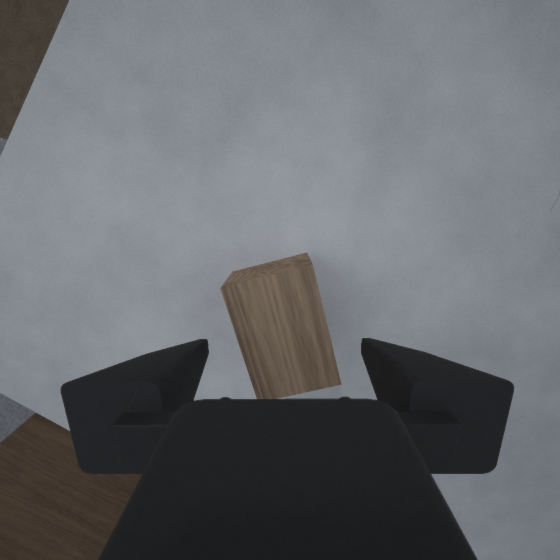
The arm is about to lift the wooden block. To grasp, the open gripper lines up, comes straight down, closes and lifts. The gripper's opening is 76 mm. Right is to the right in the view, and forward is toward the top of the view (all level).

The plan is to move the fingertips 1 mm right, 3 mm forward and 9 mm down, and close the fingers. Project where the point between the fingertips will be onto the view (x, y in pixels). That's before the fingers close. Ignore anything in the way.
(285, 333)

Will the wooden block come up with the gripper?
Yes.

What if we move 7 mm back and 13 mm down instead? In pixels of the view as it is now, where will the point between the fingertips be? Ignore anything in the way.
(284, 346)

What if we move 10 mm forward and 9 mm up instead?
(284, 336)

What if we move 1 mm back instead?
(284, 348)

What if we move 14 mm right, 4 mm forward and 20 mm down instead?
(308, 321)
